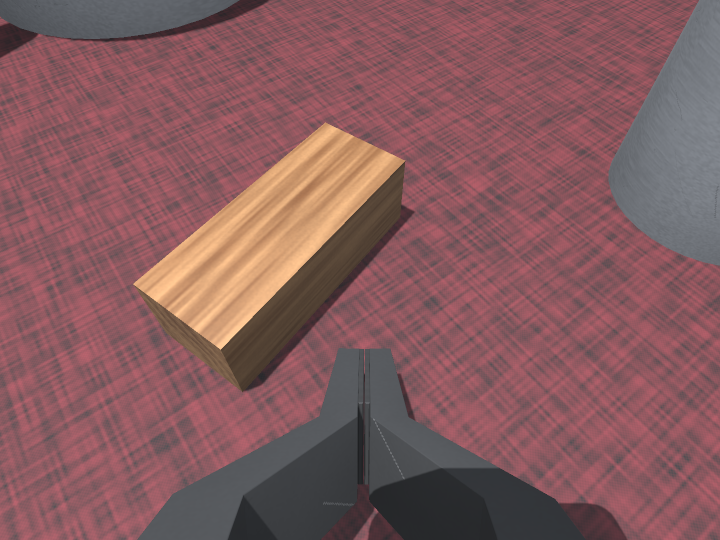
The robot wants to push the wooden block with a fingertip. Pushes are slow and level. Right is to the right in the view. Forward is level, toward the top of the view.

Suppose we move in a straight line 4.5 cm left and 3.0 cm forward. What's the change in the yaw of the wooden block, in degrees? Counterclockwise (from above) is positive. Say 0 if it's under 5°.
-44

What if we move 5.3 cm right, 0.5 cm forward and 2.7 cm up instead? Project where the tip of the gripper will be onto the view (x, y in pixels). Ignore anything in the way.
(644, 303)
